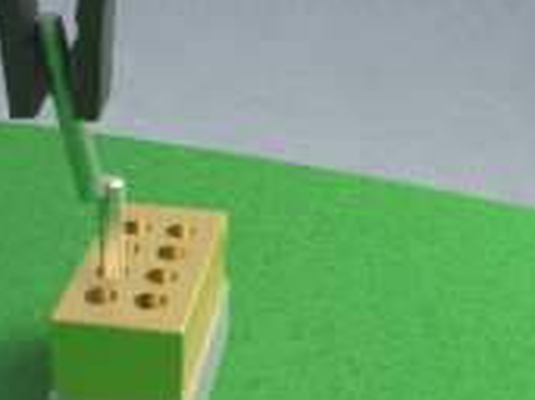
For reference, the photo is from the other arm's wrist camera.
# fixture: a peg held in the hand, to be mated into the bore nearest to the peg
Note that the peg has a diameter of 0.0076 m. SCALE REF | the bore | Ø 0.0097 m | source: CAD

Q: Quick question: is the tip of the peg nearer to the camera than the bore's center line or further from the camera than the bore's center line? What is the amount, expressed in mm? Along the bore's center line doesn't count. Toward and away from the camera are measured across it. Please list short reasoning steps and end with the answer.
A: Bottom at [92, 197], bore at [99, 296]
Gap along the axis ≈ 29.6 mm
Pushed straight in, it lands at [95, 289]
Its miss has a component of 6.8 px further from the camera
Scale that way ≈ 1.76 px/mm
Offset = 6.8 / 1.76 = 3.9 mm
Final answer: 3.9 mm further

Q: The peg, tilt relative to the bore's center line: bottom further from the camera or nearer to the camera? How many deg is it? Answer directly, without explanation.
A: 8° further
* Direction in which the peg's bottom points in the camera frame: [0.13, 0.65, 0.75]
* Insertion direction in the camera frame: [-0.03, 0.77, 0.64]
